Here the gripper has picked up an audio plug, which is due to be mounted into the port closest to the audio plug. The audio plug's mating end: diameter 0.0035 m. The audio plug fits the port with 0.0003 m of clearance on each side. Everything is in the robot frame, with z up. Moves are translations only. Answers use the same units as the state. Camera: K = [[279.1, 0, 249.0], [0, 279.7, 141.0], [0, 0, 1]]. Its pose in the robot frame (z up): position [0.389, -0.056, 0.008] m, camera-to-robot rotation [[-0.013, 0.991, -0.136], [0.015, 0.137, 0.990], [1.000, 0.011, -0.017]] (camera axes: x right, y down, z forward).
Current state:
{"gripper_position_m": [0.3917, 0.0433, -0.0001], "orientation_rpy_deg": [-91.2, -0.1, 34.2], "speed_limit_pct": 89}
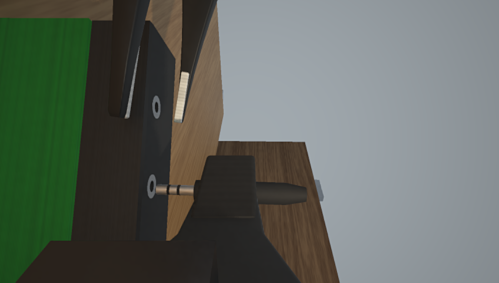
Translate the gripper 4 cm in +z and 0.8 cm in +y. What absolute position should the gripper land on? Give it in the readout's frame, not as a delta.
[0.3917, 0.0513, 0.0399]

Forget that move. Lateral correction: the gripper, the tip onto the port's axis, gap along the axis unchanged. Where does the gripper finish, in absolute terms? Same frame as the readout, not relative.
[0.3908, 0.0472, -0.0001]
